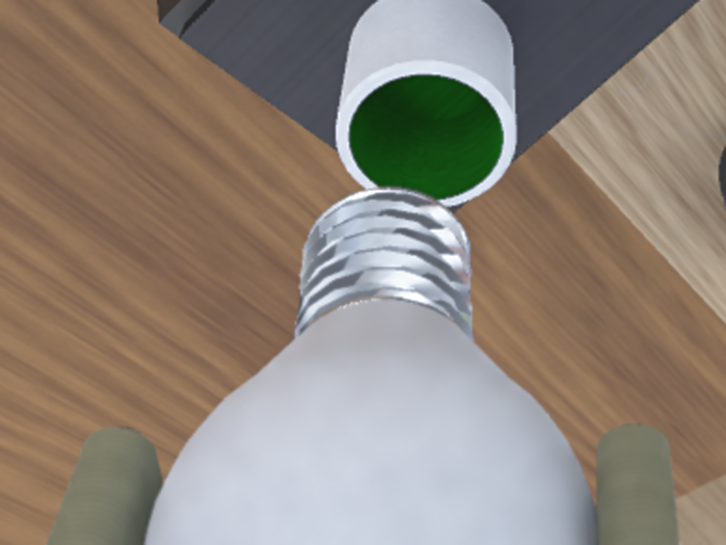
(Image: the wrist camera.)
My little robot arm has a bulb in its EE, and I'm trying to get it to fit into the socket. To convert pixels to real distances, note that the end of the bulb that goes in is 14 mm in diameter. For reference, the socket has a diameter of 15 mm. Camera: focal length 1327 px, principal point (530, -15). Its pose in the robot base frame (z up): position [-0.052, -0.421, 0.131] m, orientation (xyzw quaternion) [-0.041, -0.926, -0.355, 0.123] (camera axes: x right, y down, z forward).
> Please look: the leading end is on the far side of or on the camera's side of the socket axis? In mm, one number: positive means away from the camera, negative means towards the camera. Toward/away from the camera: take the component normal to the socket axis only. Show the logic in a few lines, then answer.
Leading end at (387, 248), socket at (426, 139)
Gap along the axis ≈ 18.2 mm
Pushed straight in, it lands at (399, 123)
Its miss has a component of 13.8 px towards the camera
Scale that way ≈ 8.54 px/mm
Offset = 13.8 / 8.54 = 1.6 mm
Answer: -1.6

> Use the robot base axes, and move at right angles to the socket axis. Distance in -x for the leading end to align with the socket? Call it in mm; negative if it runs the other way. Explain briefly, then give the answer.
Move right ≈ 2.7 mm, along [-0.96, 0.10, 0.25]
Move away from the camera ≈ 1.6 mm, along [0.15, 0.97, 0.19]
x: 2.7 × -0.96 + 1.6 × 0.15 = -2.4 mm
Answer: +2.4

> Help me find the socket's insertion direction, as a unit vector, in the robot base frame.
[-0.22, 0.22, -0.95]

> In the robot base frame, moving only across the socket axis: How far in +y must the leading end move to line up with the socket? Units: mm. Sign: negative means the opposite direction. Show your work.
Move right ≈ 2.7 mm, along [-0.96, 0.10, 0.25]
Move away from the camera ≈ 1.6 mm, along [0.15, 0.97, 0.19]
y: 2.7 × 0.1 + 1.6 × 0.97 = 1.8 mm
Answer: +1.8

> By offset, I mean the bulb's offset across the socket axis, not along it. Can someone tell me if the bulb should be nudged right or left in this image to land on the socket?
It should be nudged right.

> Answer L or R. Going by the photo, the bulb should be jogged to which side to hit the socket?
R

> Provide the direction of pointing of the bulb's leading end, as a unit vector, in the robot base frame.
[-0.18, 0.23, -0.96]

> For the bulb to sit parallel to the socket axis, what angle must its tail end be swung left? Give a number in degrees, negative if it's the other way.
+2

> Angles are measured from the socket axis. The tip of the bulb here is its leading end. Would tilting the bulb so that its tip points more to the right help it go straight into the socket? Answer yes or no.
yes

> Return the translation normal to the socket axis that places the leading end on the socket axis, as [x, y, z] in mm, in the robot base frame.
[-2.3, 1.8, 1.0]

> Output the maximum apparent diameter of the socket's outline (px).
156 px

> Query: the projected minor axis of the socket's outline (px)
126 px

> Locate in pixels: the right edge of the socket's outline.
(503, 144)

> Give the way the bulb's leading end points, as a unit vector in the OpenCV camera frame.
[-0.07, -0.48, 0.87]

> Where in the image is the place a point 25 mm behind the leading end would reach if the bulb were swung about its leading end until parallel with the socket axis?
(364, 493)

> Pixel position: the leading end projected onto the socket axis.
(418, 265)
